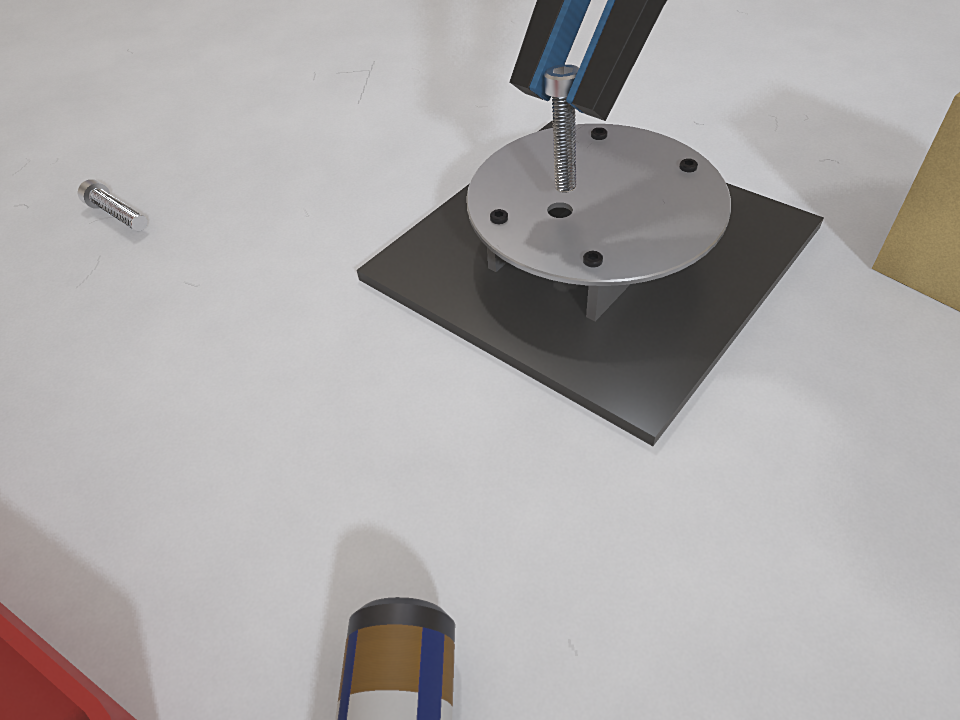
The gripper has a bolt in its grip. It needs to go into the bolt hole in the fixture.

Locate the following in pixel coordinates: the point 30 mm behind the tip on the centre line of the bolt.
[563, 77]
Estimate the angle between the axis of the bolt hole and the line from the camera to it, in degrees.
53.0 degrees
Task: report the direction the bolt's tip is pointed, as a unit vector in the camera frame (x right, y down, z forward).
[0.10, 0.74, 0.67]
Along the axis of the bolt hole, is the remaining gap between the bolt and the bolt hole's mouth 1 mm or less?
No
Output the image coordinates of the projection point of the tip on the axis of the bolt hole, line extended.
[560, 188]
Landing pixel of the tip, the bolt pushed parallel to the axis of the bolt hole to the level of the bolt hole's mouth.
[564, 210]
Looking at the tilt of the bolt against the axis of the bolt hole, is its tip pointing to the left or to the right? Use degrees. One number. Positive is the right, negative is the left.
3.1
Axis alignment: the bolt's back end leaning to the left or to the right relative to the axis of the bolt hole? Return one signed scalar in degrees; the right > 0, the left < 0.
-3.1
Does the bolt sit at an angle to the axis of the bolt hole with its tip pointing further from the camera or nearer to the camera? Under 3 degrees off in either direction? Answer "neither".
Nearer
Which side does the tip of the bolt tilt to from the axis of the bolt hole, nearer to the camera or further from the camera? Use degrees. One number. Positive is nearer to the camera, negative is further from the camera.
6.5
